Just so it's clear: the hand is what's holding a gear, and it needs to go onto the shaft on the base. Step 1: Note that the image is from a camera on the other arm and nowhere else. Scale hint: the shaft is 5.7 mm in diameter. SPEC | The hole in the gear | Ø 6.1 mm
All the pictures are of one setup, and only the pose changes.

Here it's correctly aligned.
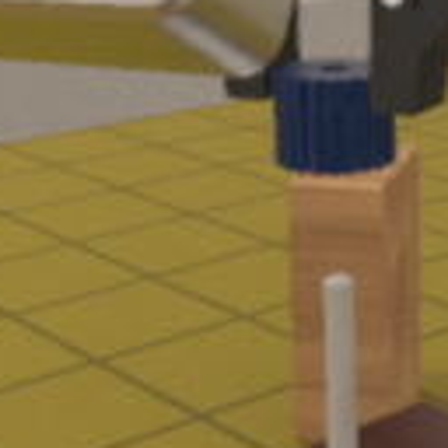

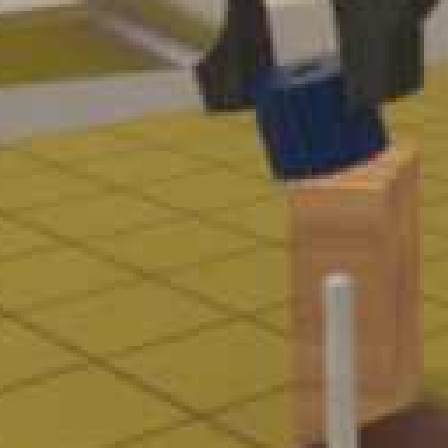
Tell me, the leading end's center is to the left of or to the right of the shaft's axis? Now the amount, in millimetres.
0.9 mm left

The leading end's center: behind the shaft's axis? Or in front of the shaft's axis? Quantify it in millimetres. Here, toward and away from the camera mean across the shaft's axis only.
0.8 mm in front

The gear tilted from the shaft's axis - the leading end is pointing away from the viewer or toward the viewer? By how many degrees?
2° away

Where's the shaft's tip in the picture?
(338, 278)

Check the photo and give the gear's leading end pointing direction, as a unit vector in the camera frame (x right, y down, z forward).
[0.25, 0.93, 0.27]

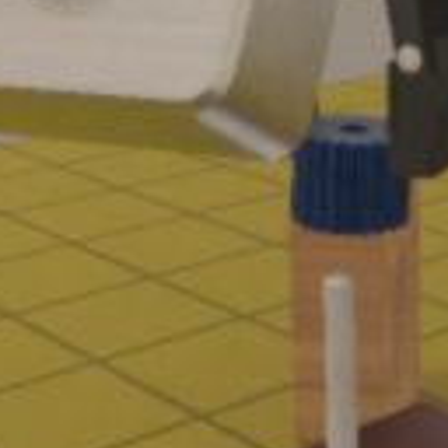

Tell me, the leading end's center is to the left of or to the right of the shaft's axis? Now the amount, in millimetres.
2.4 mm right

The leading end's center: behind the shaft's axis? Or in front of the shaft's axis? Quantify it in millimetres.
3.6 mm behind

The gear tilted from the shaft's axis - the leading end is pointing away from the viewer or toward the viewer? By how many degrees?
2° away

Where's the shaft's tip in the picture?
(338, 278)

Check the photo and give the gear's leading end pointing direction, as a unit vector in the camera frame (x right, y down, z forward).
[-0.04, 0.96, 0.26]

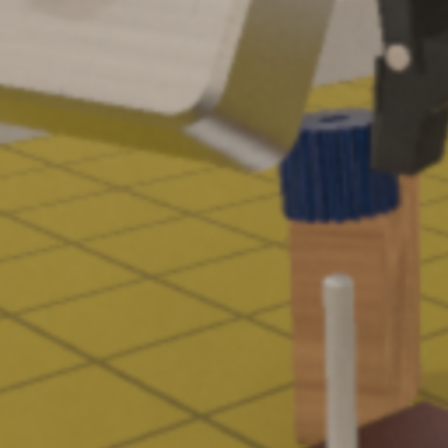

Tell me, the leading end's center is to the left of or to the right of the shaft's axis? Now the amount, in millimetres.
1.0 mm right

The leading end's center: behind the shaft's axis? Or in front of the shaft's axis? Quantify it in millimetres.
3.2 mm behind

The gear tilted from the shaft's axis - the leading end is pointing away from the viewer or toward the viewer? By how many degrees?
3° toward

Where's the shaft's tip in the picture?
(338, 278)

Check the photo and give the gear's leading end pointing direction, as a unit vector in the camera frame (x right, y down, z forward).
[0.08, 0.98, 0.19]

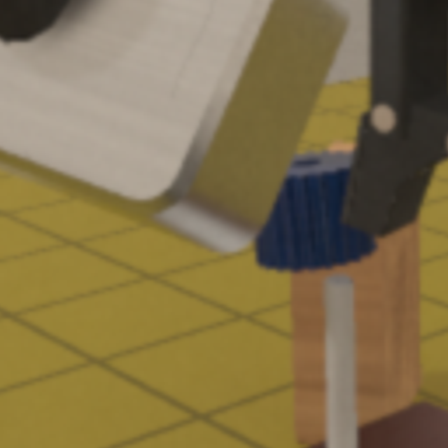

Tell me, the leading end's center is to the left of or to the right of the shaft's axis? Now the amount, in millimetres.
4.0 mm left

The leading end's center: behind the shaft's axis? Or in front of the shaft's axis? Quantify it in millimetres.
4.7 mm in front

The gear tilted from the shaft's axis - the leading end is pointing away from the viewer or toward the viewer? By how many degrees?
3° toward

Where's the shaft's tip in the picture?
(338, 278)

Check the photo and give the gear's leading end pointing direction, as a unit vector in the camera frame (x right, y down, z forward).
[0.10, 0.98, 0.18]

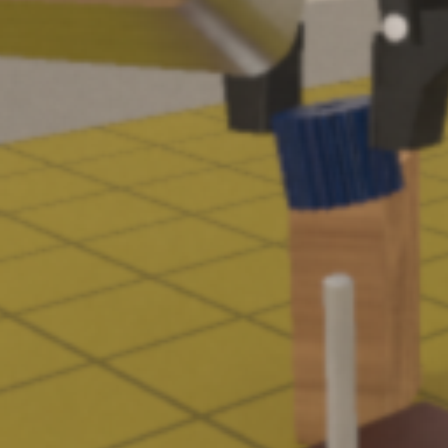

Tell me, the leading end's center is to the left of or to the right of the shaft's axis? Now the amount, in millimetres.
1.9 mm right

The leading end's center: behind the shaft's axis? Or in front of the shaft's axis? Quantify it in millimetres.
2.7 mm behind

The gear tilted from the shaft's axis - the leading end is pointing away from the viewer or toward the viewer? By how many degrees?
5° toward

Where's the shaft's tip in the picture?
(338, 278)

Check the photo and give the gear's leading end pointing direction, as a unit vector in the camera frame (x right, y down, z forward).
[0.17, 0.97, 0.15]
